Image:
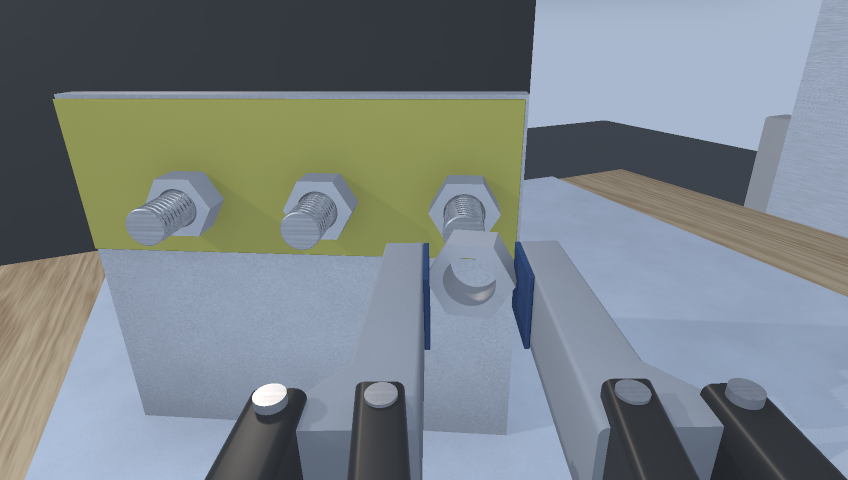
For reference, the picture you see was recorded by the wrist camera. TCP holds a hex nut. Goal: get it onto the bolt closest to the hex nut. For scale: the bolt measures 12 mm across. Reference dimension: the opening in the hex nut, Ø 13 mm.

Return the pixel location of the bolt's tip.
[463, 235]
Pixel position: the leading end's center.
[475, 264]
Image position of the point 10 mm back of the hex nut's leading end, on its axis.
[469, 282]
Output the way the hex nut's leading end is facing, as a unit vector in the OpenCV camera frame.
[0.24, -0.36, 0.90]
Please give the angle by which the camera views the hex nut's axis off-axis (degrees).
26.5°
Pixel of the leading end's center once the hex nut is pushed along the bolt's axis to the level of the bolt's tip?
[475, 250]
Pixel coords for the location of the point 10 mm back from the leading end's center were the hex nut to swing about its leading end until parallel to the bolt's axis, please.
[475, 282]
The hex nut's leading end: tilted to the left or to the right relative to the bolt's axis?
Right
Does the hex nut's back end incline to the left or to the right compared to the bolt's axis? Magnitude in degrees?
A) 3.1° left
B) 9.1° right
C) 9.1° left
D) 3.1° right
C
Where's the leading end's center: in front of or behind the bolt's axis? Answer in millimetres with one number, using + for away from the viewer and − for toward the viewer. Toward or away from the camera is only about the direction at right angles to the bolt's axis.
4
